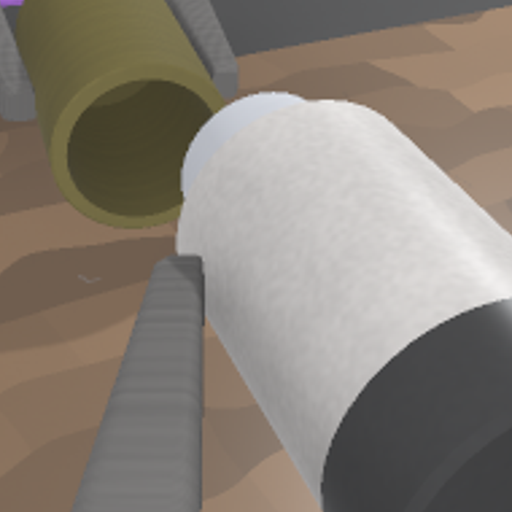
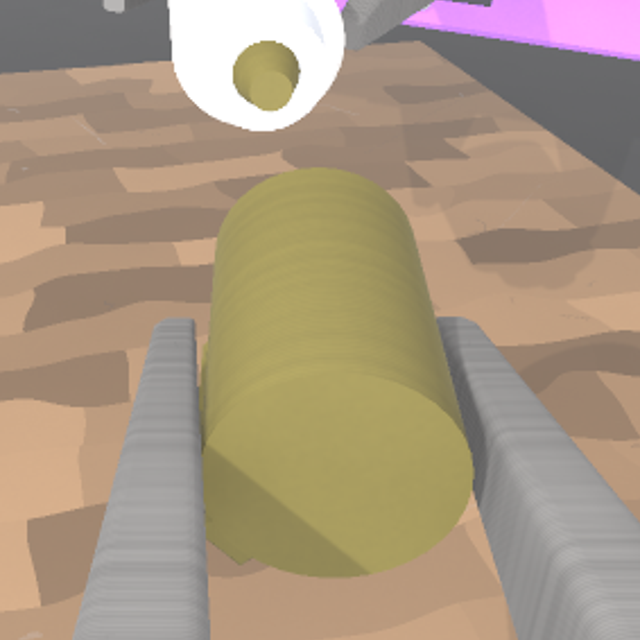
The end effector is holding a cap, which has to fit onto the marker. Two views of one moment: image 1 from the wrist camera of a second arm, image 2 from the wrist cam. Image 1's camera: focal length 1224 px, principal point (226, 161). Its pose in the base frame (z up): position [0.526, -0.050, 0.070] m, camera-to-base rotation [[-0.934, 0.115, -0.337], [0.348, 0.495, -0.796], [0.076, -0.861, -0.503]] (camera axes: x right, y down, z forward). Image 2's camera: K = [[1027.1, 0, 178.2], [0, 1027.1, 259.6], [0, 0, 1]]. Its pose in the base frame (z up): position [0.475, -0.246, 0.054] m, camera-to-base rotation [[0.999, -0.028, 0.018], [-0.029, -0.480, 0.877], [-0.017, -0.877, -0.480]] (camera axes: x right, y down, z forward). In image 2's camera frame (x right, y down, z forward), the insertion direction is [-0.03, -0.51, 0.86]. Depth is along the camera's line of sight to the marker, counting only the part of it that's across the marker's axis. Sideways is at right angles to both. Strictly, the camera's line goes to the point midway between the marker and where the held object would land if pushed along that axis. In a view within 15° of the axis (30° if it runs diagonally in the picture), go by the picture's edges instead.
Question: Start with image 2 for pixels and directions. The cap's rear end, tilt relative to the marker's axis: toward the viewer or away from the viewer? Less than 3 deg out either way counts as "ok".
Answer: ok

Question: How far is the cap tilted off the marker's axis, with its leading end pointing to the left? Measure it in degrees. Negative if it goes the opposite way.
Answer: -5

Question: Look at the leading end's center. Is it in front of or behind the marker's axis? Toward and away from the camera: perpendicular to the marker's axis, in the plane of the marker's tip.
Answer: behind

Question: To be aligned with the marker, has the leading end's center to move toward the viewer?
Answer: yes
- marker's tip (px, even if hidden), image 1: (236, 138)
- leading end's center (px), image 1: (144, 150)
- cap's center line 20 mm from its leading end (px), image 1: (110, 72)
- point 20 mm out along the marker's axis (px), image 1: (167, 52)
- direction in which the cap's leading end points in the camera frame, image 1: [0.26, 0.47, -0.84]
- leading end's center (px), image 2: (314, 256)
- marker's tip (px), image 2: (271, 91)
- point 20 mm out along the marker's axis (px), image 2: (294, 171)
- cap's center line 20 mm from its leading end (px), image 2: (324, 377)
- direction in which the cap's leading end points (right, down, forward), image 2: [0.07, -0.51, 0.86]
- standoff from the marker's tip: 18.3 mm
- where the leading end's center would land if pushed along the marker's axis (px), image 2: (291, 175)
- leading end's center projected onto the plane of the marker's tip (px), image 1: (202, 238)

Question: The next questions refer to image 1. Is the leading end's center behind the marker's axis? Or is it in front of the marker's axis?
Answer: behind

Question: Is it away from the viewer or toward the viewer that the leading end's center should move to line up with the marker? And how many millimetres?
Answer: 7.1 mm toward
